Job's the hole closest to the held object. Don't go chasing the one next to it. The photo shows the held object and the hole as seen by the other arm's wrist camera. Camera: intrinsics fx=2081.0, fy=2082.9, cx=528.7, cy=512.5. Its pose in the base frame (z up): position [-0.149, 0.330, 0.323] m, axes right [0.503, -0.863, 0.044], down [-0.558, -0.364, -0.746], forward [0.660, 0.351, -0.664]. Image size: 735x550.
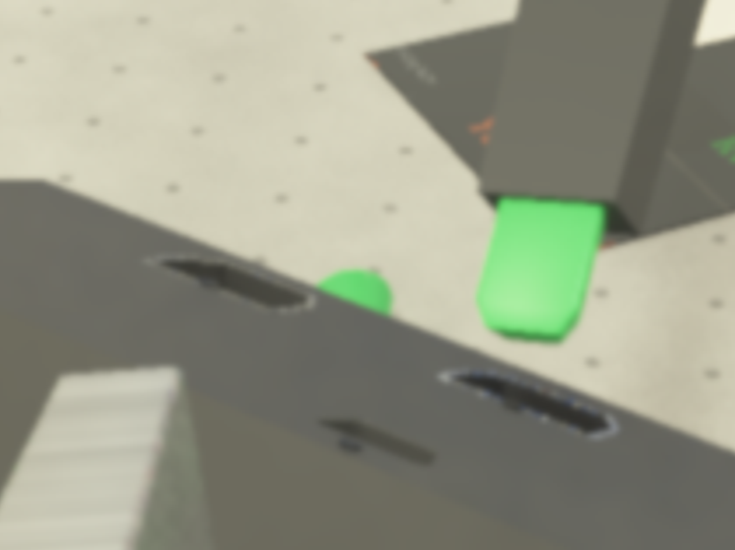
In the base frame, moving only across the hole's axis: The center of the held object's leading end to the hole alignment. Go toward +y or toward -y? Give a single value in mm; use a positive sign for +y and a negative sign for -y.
+7.8

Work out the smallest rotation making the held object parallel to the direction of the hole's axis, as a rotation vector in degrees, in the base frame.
[12, -27, -6]

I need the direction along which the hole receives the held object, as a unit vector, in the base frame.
[-0.46, 0.00, -0.89]

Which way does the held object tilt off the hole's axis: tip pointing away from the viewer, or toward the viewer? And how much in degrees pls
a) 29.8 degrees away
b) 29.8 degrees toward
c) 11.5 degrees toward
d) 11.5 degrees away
b

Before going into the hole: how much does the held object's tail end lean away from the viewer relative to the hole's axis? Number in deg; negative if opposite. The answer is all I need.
+29.8

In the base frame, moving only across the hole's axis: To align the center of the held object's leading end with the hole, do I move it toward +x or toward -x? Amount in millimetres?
-x, 5.8 mm
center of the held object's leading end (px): (527, 336)
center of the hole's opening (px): (382, 439)
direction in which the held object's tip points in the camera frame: [-0.23, 0.95, -0.23]
